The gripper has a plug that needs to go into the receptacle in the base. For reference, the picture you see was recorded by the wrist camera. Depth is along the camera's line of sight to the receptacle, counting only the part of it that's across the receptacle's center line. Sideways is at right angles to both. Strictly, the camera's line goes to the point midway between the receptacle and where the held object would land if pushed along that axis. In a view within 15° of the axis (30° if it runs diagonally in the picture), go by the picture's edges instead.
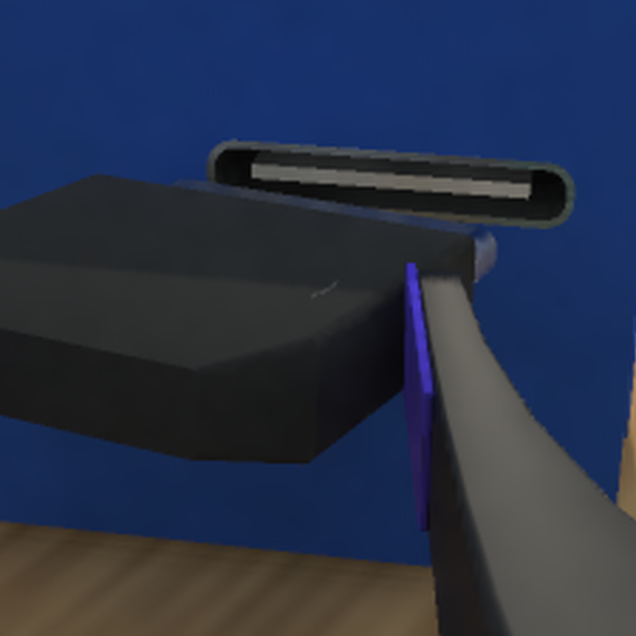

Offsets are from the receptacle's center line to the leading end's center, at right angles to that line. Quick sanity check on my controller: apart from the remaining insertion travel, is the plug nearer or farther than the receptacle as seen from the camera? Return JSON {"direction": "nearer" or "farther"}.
{"direction": "farther"}
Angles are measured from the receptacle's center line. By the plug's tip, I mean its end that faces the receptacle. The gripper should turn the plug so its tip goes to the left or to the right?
So the tip goes to the left.
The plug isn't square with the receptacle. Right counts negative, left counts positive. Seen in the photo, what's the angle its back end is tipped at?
17°
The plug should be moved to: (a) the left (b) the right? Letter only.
b
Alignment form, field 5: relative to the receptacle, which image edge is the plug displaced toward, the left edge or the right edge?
Left edge
